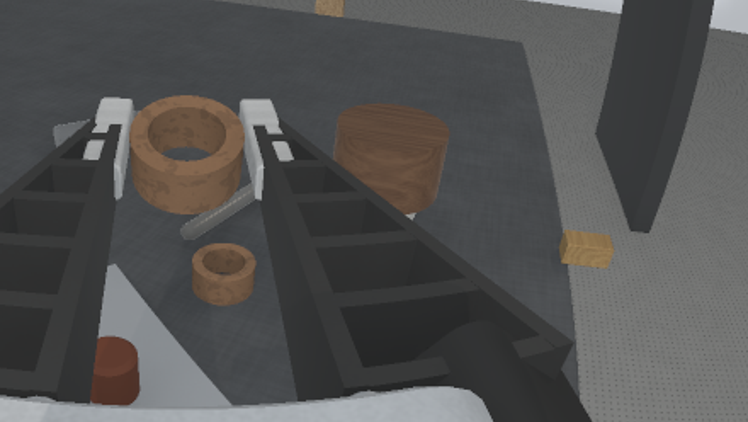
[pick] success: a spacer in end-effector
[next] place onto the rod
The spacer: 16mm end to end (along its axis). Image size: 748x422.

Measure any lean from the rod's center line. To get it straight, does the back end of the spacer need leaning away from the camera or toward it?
Away from the camera

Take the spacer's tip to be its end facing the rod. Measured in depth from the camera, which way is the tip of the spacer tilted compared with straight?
Away from the camera

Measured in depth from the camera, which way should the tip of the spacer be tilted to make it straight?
Toward the camera

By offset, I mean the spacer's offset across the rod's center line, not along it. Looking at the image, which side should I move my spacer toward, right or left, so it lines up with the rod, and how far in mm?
Left, 26 mm

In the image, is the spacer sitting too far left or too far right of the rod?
Right

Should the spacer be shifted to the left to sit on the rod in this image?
Yes

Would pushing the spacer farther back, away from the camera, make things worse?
Yes
